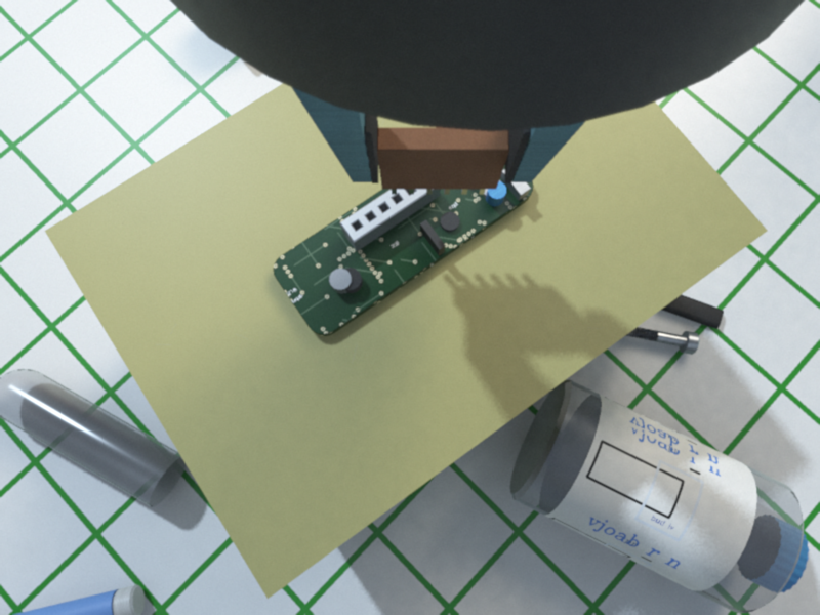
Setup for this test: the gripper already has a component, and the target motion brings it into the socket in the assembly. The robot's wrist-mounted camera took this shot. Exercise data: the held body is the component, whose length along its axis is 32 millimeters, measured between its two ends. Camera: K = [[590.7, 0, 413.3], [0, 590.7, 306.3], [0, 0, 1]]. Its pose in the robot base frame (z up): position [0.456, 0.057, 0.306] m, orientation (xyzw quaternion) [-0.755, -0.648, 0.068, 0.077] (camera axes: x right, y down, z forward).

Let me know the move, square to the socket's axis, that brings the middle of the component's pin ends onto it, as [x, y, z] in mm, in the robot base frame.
[-3.7, -13.9, 0.0]
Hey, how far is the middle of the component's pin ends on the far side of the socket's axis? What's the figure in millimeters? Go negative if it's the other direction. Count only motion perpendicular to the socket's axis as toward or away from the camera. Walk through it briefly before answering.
Leading end at (437, 191), socket at (390, 202)
Gap along the axis ≈ 12.6 mm
Pushed straight in, it lands at (436, 207)
Its miss has a component of 5.1 px to the near side
Scale that way ≈ 3.02 px/mm
Offset = 5.1 / 3.02 = 1.7 mm
Answer: -1.7
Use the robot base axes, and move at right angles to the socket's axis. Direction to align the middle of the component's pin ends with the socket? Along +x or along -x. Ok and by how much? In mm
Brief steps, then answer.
Move right ≈ -14.3 mm, along [0.14, 0.99, 0.00]
Move to the far side ≈ 1.7 mm, along [-0.99, 0.14, 0.00]
x: -14.3 × 0.14 + 1.7 × -0.99 = -3.7 mm
Answer: 3.7 mm -x
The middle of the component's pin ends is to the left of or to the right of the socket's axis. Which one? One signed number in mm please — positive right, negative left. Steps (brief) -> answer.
Leading end at (437, 191), socket at (390, 202)
Gap along the axis ≈ 12.6 mm
Pushed straight in, it lands at (436, 207)
Its miss has a component of 45.8 px right
Scale that way ≈ 3.2 px/mm
Offset = 45.8 / 3.2 = 14.3 mm
Answer: 14.3
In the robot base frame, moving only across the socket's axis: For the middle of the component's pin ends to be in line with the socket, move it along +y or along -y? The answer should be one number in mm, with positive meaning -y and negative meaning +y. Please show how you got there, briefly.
Move right ≈ -14.3 mm, along [0.14, 0.99, 0.00]
Move to the far side ≈ 1.7 mm, along [-0.99, 0.14, 0.00]
y: -14.3 × 0.99 + 1.7 × 0.14 = -13.9 mm
Answer: 13.9
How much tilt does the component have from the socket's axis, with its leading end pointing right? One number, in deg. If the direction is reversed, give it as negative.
0
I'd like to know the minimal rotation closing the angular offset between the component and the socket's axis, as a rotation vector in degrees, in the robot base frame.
[0, 0, 0]
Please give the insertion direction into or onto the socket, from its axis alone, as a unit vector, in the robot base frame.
[0.00, 0.00, -1.00]
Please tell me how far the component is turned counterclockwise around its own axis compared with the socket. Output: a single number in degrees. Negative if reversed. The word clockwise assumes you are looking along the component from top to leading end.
-35
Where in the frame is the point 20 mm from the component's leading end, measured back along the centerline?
(440, 160)
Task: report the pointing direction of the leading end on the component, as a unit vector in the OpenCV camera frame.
[0.00, 0.21, 0.98]
